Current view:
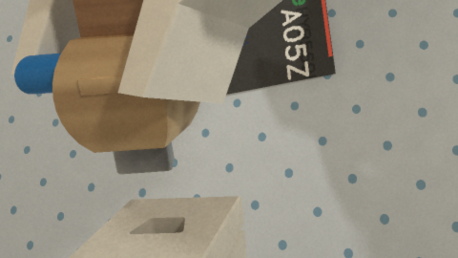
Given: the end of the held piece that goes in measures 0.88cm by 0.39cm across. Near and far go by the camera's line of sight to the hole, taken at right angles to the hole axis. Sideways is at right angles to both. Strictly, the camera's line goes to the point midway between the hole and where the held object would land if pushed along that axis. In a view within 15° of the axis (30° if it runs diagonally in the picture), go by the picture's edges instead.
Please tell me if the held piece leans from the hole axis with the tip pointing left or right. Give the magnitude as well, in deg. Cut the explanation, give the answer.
2.8 degrees right
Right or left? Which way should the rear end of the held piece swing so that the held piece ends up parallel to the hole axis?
Right
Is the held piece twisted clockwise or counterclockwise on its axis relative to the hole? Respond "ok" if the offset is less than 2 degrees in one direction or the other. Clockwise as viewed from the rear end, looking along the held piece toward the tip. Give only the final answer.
ok
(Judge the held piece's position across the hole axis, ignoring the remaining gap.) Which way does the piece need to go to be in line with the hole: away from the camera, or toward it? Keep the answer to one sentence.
It needs to go away from the camera.
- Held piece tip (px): (150, 166)
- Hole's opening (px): (161, 225)
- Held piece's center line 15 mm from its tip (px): (134, 79)
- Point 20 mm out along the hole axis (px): (147, 114)
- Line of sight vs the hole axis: 59.0 degrees
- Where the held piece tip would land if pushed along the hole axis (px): (159, 230)
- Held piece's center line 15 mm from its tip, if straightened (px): (139, 78)
